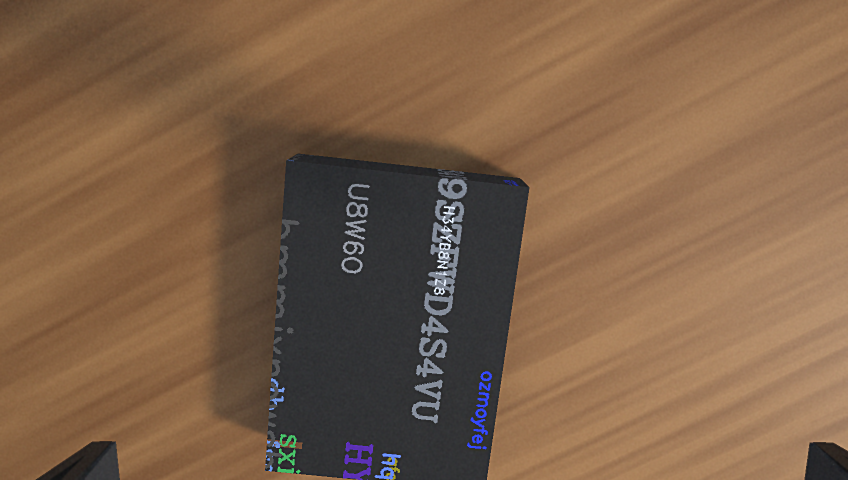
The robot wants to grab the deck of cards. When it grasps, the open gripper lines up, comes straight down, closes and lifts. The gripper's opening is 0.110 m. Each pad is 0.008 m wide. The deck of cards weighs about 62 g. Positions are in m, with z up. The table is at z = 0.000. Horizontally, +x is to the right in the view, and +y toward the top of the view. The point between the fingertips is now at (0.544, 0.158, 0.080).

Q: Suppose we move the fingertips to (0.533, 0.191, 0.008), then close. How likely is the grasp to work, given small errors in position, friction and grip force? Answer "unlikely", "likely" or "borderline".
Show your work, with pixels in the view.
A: Open fingertips: (181, 192) and (621, 194)
Their height above the table: 0.008 m
Way in: clear.
The fingers overlap it by 0.008 m from their tips.
Width at the pads: 0.058 m
Once gripped, the pads press on it head-on.
Weight: about 62 g
Center of mass: (392, 324), 0.035 m horizontally from the middle of where it's gripped
The pads can hold that.
Answer: likely

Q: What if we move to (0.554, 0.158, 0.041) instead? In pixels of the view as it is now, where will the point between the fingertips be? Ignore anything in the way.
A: (499, 366)
